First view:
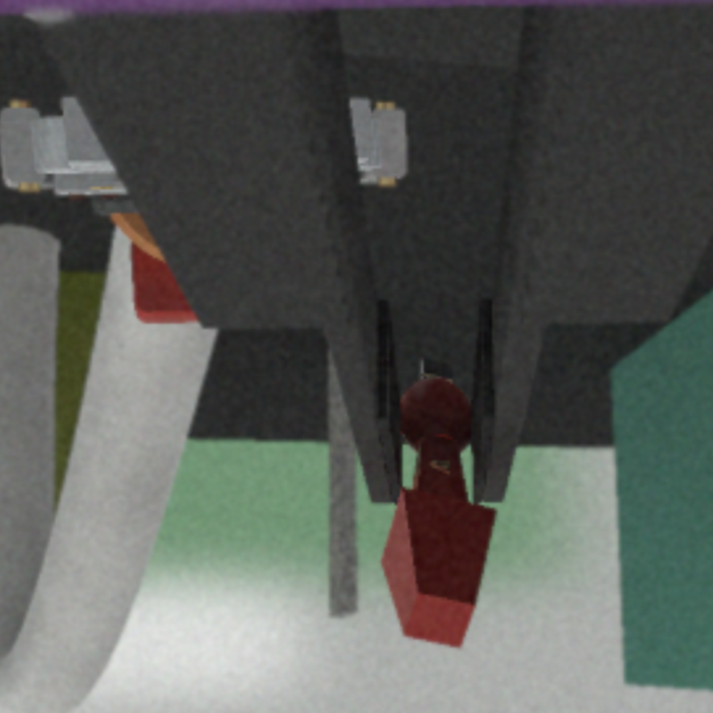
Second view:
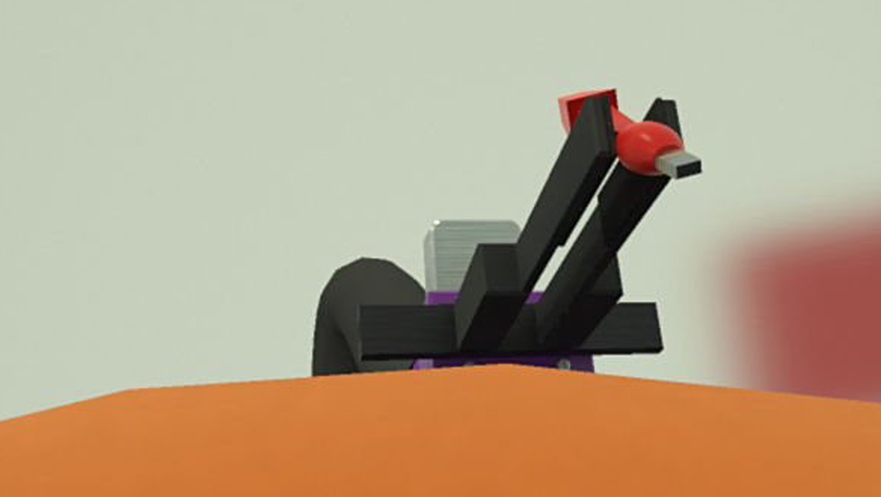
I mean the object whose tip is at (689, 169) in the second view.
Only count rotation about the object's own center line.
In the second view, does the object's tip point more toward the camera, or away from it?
Toward

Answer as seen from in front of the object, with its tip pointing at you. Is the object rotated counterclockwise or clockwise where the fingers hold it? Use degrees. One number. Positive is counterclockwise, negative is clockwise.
16

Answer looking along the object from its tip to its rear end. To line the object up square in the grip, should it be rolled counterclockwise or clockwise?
Clockwise

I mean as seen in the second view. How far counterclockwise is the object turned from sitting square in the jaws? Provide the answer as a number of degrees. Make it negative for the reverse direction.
16
